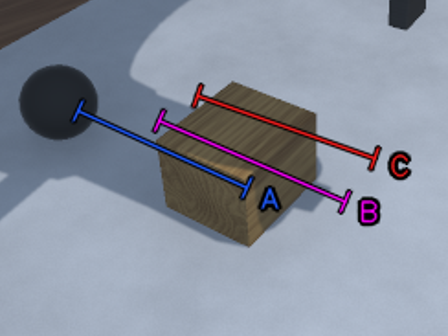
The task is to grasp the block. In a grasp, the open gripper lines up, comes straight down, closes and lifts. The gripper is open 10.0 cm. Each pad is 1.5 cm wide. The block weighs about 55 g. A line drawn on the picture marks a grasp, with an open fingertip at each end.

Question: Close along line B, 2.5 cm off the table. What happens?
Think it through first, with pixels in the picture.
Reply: Open fingertips: [159, 120] and [345, 201]
Way in: clear.
The fingers overlap it by 1.3 cm from their tips.
Width at the pads: 4.6 cm
Once gripped, the pads press on it head-on.
Weight: about 55 g
Center of mass: [240, 160], 0.3 cm horizontally from the middle of where it's gripped
The pads can hold that.
Answer: It's held firmly, and lifts cleanly.
